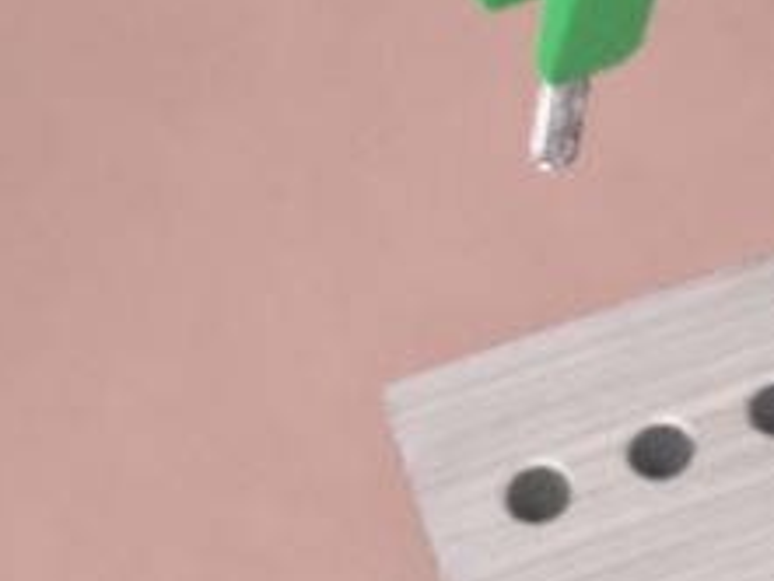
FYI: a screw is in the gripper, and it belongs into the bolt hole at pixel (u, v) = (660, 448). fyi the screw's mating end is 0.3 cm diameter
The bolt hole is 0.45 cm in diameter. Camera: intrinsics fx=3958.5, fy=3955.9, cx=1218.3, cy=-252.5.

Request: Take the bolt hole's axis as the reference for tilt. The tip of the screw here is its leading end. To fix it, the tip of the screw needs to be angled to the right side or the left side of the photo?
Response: It needs to be angled to the right side.
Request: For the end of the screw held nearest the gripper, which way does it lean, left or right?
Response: right
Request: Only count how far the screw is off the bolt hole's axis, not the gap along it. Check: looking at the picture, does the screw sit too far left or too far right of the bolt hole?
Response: Too far left
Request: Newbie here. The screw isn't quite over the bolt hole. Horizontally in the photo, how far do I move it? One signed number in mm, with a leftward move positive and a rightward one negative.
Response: -3.0 mm
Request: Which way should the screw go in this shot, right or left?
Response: It should go right.
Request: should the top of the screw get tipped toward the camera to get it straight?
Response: yes
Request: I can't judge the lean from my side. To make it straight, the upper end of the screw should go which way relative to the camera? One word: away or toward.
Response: toward
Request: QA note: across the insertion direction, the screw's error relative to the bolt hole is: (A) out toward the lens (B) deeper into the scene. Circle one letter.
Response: B
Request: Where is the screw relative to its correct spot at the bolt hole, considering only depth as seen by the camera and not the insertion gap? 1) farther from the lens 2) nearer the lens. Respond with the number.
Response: 1
